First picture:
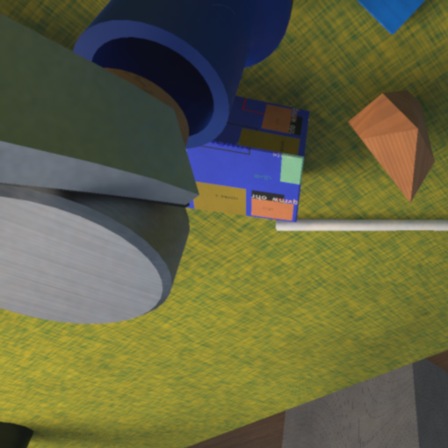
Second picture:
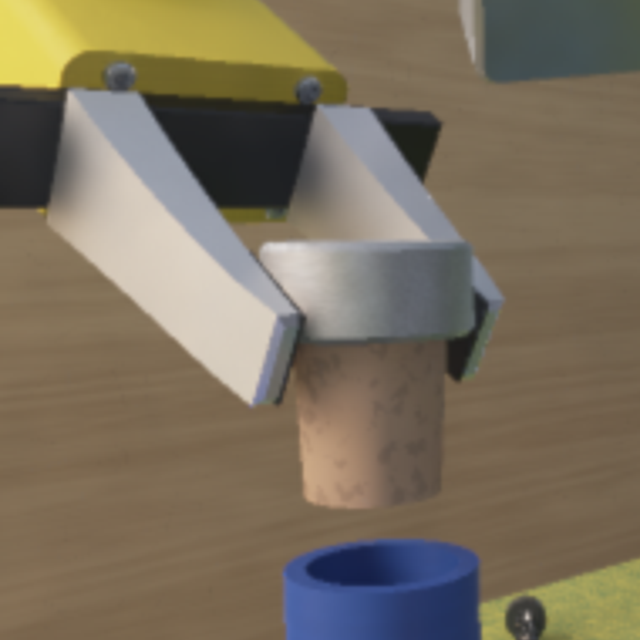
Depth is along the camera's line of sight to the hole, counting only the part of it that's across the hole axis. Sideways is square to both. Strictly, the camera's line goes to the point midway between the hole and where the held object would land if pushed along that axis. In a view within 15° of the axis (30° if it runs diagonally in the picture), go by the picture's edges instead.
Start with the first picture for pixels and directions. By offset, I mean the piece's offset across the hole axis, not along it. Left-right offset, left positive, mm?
1 mm

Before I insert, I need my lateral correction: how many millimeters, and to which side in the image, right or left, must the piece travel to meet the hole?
1 mm, right

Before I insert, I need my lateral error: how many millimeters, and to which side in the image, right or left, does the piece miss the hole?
1 mm, left
